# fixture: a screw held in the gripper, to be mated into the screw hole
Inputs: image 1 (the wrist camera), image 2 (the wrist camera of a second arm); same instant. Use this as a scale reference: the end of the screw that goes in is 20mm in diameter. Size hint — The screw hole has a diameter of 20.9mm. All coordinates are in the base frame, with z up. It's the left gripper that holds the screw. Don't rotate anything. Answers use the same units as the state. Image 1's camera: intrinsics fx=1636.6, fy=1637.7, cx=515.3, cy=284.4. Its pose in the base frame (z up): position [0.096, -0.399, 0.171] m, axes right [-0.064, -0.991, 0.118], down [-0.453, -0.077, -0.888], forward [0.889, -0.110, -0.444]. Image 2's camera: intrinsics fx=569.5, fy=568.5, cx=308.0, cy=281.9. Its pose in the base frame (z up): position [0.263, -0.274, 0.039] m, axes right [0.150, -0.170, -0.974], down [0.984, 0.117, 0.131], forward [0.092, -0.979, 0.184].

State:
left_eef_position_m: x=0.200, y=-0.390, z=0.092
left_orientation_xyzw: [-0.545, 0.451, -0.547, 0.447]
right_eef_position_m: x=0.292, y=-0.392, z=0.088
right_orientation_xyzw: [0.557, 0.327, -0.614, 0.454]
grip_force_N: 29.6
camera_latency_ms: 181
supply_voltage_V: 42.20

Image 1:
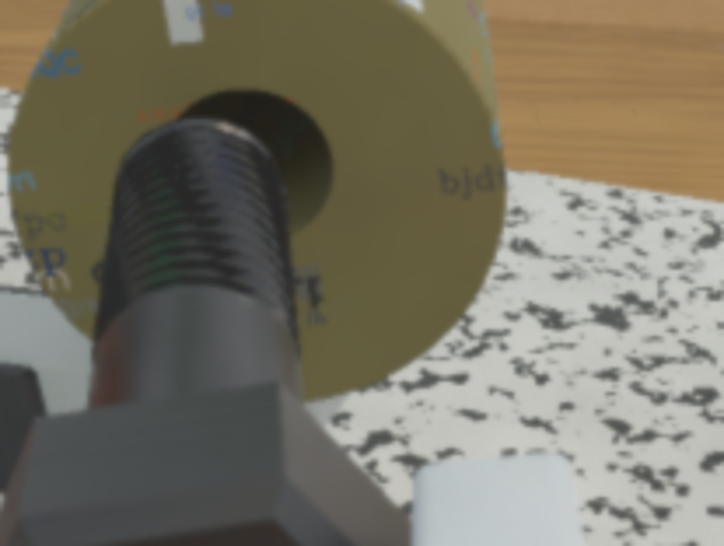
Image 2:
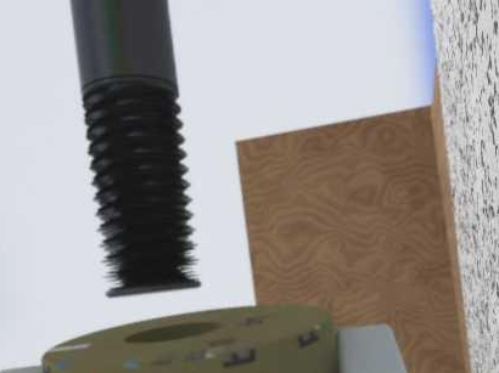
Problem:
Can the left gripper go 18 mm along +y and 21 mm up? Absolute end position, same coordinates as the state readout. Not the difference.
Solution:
x=0.200, y=-0.372, z=0.113
